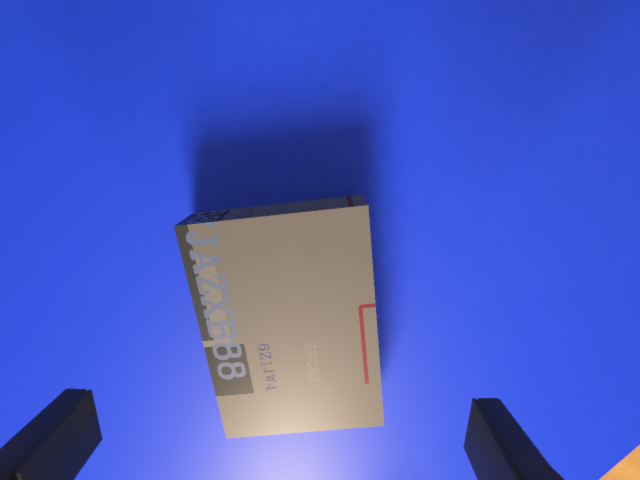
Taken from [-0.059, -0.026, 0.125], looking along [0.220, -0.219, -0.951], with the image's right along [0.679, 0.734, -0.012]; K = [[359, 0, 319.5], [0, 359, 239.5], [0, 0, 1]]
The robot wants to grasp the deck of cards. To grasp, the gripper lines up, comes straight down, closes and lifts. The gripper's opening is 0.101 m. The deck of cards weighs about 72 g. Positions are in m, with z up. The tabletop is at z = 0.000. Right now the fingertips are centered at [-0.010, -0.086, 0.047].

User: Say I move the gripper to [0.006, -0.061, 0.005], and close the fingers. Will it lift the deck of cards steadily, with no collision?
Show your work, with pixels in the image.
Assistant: Open fingertips: [239, 319] and [505, 325]
Their height above the table: 0.005 m
Way in: a finger hits the deck of cards at [230, 316].
Answer: No.

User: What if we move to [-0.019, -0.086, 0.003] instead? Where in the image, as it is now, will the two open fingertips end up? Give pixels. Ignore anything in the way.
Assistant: [148, 311] and [410, 317]

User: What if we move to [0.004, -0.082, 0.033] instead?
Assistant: [169, 398] and [486, 405]

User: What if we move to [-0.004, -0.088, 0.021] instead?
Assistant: [155, 371] and [446, 377]

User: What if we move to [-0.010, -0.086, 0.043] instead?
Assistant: [107, 402] and [461, 410]

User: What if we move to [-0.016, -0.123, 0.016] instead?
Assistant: [78, 392] and [346, 398]

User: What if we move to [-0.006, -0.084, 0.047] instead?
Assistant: [114, 420] and [482, 428]

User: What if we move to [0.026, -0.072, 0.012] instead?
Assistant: [254, 379] and [520, 385]
